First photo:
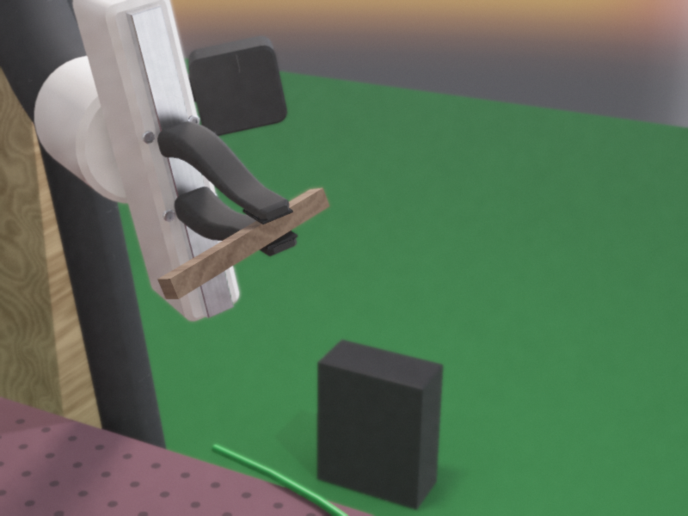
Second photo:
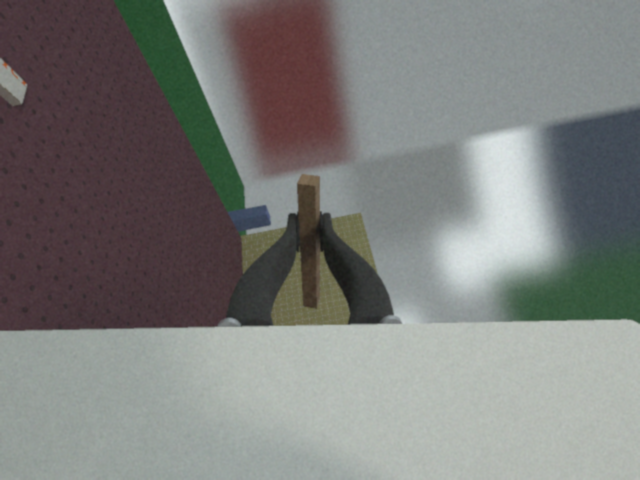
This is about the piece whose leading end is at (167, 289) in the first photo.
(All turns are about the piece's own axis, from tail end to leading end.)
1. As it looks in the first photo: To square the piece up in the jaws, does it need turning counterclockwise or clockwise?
clockwise
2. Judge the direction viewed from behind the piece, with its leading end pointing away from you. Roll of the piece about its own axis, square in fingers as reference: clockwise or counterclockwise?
clockwise
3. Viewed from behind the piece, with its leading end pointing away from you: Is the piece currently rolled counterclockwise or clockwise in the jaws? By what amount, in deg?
15° clockwise
